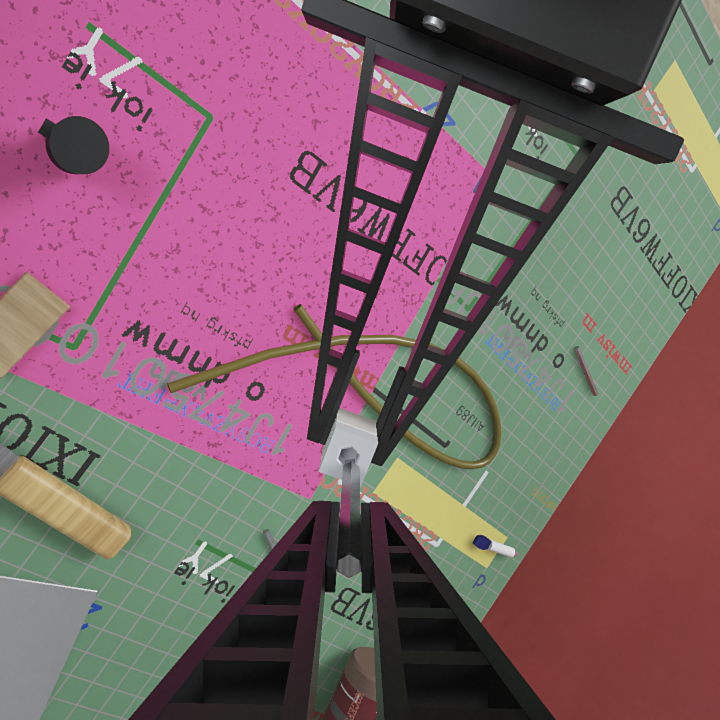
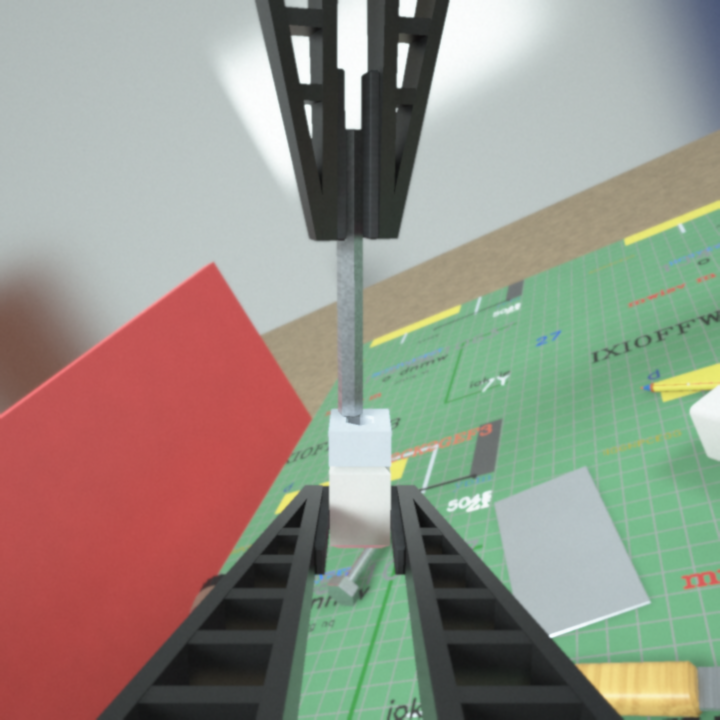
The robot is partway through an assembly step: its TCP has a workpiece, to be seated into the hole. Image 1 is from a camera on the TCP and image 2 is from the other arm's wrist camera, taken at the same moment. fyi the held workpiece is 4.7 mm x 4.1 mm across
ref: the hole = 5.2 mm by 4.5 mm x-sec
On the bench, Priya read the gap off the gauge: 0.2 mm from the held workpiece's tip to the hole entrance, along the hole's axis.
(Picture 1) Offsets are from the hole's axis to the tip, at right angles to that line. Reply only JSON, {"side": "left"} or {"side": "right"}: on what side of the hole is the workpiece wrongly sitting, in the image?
{"side": "right"}

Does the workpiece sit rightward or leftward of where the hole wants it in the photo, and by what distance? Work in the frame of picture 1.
Rightward, 1 mm

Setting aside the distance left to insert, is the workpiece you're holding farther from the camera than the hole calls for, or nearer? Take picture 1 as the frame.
Farther

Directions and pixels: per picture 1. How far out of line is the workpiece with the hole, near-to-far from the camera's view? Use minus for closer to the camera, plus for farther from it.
+3 mm

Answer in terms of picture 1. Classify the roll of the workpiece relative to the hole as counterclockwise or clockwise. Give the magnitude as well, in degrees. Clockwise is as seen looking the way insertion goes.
Counterclockwise, 19 deg
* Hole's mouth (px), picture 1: [348, 457]
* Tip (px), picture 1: [351, 470]
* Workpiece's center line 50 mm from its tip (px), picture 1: [349, 564]
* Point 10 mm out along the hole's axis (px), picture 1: [347, 470]
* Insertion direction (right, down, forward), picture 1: [-0.01, -0.15, 0.99]
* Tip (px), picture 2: [350, 413]
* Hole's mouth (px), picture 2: [359, 419]
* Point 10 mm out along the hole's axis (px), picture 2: [359, 367]
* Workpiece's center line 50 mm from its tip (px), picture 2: [349, 132]
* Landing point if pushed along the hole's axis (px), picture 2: [350, 414]
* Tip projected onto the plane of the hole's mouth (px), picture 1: [351, 470]
